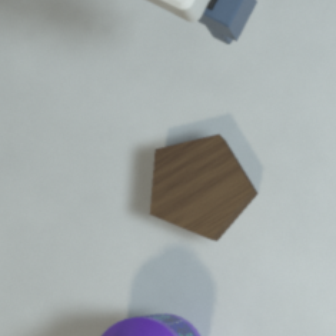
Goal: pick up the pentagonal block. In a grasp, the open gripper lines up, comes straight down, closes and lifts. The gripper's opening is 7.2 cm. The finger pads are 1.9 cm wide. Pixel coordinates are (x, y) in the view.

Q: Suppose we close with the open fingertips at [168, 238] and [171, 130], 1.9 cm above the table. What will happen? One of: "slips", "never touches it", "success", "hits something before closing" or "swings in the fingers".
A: success
